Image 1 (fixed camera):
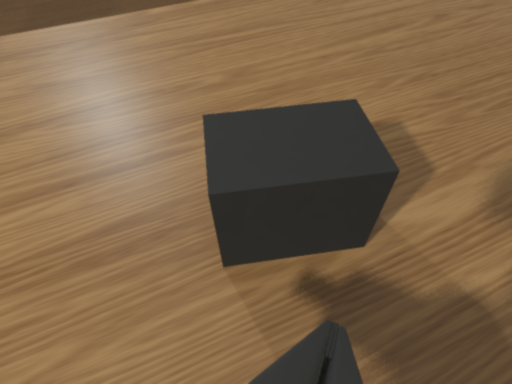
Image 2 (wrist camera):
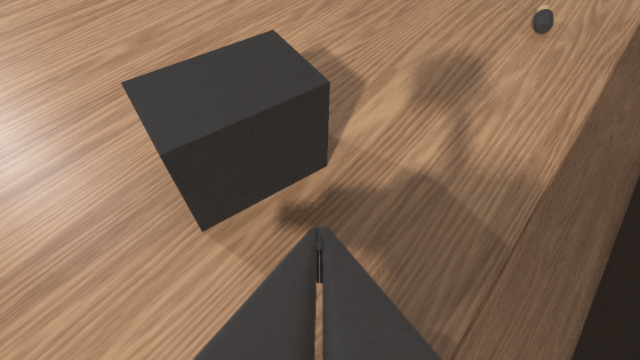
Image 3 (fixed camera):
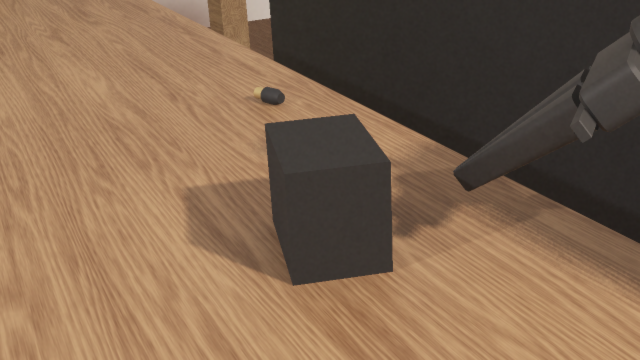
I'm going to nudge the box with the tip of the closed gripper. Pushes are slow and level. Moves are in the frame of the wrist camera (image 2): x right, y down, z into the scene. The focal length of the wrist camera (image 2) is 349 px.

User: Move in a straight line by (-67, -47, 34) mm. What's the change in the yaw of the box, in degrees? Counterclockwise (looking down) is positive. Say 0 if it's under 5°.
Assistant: -33

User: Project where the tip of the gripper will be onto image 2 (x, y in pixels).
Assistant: (199, 147)

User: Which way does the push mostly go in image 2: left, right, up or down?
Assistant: left

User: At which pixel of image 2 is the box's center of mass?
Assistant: (238, 129)

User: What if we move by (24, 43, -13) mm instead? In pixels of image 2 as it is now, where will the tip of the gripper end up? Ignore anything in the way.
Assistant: (375, 347)

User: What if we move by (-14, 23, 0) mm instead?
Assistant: (290, 292)
